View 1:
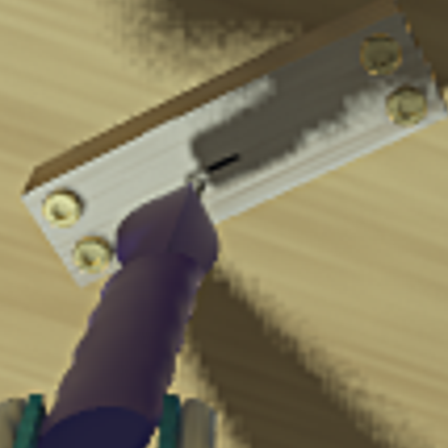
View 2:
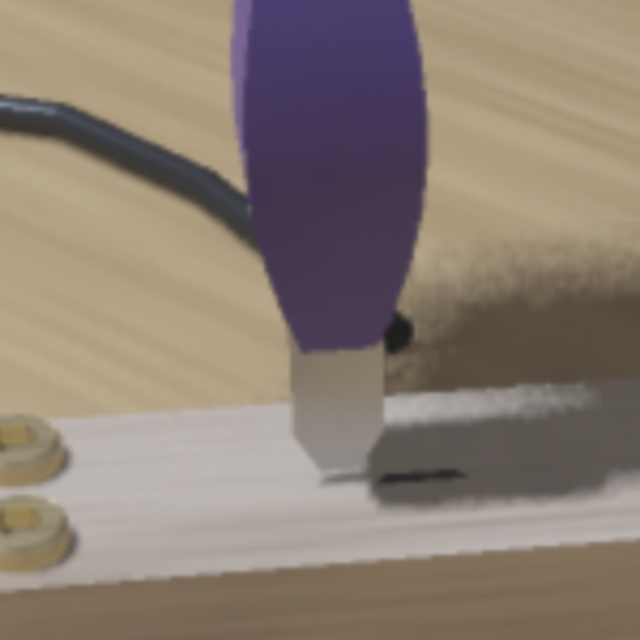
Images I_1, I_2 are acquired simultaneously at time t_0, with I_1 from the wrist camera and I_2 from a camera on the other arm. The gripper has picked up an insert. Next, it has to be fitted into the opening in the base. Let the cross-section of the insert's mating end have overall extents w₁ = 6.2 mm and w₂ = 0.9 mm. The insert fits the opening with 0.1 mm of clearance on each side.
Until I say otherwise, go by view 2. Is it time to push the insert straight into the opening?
No. Swing the insert's tail end 2 degrees right and 3 degrees towards the camera, pivoting on its tip. Shift the insert 5.6 mm right and 0.8 mm away from the camera. Then push it straight in.
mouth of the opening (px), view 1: (223, 163)
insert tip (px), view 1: (191, 179)
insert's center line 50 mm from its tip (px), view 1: (141, 312)
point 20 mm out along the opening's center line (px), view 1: (215, 212)
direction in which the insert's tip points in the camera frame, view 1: [0.07, -0.44, 0.89]
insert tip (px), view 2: (339, 468)
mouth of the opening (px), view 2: (421, 476)
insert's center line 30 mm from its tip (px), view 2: (325, 52)
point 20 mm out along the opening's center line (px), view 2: (429, 221)
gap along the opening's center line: 1.1 mm
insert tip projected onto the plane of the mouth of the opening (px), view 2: (339, 481)
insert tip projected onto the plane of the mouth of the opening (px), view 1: (192, 176)
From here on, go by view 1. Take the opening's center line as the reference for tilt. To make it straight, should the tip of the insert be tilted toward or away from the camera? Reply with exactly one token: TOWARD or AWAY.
TOWARD
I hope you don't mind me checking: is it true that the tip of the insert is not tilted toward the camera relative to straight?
Yes
